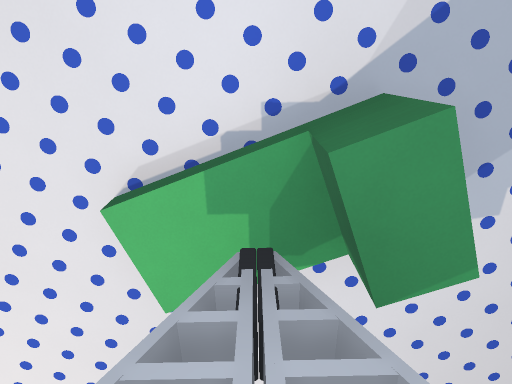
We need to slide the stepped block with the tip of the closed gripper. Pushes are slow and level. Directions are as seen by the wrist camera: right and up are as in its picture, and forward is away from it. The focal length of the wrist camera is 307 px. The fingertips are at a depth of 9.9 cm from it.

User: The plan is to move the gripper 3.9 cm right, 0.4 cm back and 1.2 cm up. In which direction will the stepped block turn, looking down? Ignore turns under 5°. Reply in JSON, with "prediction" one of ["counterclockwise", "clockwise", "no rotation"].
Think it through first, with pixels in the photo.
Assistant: The push goes from [256, 273] to [384, 238].
In the photo, it goes mostly right.
The center of mass is at [306, 208]. Projected to the push's height, it's at [310, 219].
The push's line passes below the center of mass.
Pushing right, below the center of mass, turns it counterclockwise.
Answer: {"prediction": "counterclockwise"}
